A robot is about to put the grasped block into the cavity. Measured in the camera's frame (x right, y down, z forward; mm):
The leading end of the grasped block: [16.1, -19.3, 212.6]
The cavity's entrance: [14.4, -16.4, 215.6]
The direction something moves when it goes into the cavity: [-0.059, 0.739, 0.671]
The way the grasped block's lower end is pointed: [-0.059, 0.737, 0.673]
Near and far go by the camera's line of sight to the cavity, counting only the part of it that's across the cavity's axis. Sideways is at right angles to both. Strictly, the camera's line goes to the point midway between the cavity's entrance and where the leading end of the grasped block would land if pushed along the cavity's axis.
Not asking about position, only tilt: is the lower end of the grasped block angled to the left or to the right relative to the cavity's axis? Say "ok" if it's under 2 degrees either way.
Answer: ok
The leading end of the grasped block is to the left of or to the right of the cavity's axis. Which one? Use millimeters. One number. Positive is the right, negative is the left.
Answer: 1.5
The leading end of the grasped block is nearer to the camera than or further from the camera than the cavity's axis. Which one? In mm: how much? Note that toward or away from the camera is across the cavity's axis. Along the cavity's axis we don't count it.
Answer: 0.1 mm nearer
